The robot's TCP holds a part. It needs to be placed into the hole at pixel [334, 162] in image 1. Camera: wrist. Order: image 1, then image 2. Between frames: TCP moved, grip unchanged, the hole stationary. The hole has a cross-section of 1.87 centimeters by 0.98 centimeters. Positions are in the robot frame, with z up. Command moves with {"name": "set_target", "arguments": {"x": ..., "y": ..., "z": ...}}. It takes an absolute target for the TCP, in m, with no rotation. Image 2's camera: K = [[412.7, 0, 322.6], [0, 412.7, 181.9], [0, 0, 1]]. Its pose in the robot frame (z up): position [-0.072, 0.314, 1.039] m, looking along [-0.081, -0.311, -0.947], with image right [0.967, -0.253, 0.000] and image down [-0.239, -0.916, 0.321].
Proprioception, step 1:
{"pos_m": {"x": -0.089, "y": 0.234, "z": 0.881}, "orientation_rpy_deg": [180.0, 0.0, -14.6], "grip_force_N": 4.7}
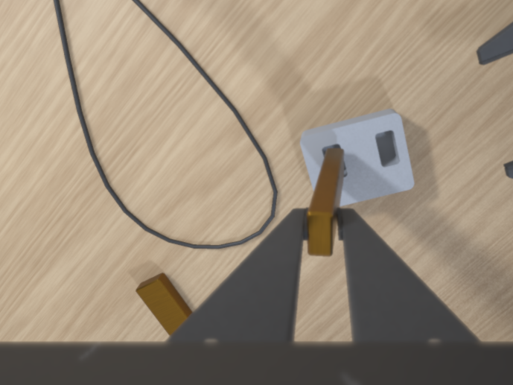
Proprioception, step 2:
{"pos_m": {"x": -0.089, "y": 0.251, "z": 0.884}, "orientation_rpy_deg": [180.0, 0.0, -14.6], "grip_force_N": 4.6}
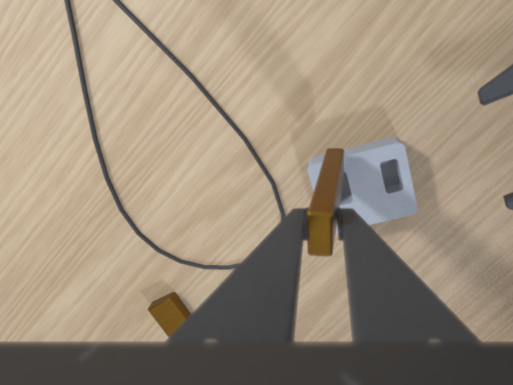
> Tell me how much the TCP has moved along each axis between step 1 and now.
{"x": 0.000, "y": 0.017, "z": 0.003}
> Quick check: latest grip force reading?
4.6 N
